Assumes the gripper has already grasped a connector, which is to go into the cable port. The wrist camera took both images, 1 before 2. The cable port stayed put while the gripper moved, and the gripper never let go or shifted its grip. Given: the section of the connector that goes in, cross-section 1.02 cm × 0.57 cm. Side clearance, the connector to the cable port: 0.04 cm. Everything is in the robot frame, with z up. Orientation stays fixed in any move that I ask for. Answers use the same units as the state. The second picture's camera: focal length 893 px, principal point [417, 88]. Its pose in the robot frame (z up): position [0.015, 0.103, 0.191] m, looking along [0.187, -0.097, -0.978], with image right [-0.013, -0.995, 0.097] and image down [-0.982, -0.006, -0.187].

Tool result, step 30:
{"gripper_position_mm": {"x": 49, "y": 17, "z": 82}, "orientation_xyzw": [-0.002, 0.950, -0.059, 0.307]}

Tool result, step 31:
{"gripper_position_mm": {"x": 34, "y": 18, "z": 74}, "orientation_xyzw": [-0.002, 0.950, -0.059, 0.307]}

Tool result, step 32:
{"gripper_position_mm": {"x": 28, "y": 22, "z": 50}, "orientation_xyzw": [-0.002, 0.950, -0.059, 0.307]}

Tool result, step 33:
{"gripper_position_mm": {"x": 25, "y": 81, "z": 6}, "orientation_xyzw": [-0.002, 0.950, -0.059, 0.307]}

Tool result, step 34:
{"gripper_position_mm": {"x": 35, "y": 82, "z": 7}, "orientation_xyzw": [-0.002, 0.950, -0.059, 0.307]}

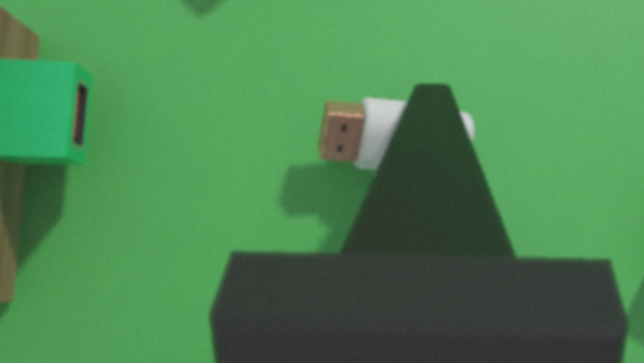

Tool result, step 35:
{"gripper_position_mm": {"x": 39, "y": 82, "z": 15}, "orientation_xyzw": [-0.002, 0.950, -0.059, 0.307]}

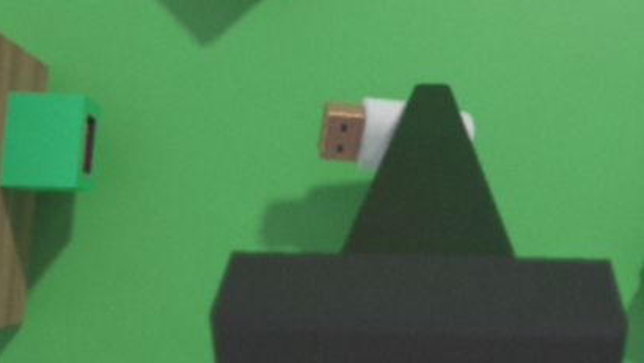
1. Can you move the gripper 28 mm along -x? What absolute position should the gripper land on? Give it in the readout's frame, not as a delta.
{"x": 11, "y": 82, "z": 15}
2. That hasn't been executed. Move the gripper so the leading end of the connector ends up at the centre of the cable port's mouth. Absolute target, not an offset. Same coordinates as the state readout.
{"x": 37, "y": 126, "z": 12}
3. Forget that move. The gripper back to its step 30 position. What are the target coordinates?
{"x": 49, "y": 17, "z": 82}
